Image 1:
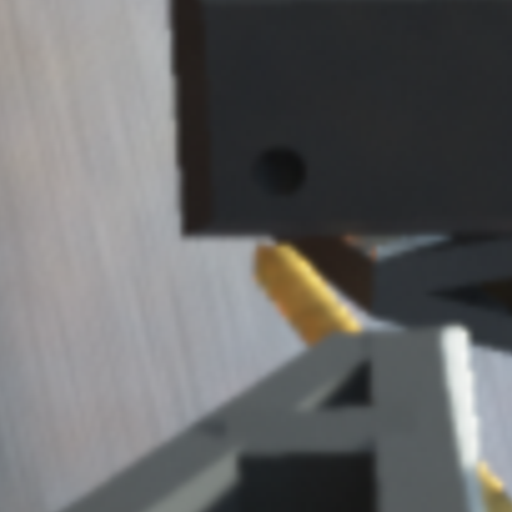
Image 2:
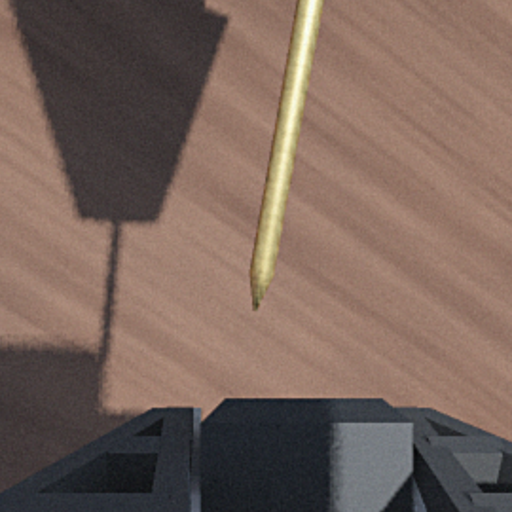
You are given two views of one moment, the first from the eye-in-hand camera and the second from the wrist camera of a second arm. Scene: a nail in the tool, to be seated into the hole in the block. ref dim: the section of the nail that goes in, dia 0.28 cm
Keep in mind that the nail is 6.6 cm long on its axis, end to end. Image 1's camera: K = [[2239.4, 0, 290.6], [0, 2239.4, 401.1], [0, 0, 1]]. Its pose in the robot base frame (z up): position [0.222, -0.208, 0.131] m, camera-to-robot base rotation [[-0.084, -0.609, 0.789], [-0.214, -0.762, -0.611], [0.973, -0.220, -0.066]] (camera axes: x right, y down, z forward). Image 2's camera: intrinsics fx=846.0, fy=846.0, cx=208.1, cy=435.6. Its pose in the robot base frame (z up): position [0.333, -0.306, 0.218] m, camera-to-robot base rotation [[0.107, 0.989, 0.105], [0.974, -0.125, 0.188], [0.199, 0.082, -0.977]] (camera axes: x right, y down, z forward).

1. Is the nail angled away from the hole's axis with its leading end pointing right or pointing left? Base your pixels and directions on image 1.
Left
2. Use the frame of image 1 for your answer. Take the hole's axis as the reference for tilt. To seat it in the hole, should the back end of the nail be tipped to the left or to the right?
left
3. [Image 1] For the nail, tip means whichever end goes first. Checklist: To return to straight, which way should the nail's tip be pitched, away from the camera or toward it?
The tip should be pitched 11° toward the camera.
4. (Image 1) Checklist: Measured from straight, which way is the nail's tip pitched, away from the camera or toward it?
The tip is pitched 11° away from the camera.
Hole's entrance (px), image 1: (279, 172)
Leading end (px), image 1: (258, 247)
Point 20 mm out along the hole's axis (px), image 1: (275, 332)
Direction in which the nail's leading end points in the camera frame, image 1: [-0.26, -0.36, 0.90]
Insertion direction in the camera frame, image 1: [0.01, -0.52, 0.85]
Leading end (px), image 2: (254, 310)
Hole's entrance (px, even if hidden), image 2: (252, 402)
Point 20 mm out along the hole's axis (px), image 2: (252, 227)
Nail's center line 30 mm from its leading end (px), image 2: (305, 30)
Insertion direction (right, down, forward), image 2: [0.00, 1.00, 0.02]
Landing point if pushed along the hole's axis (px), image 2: (254, 403)
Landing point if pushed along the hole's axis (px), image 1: (262, 167)
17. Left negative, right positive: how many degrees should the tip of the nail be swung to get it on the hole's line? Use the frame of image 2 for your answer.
10°
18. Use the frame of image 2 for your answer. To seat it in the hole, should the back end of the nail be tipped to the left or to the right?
left
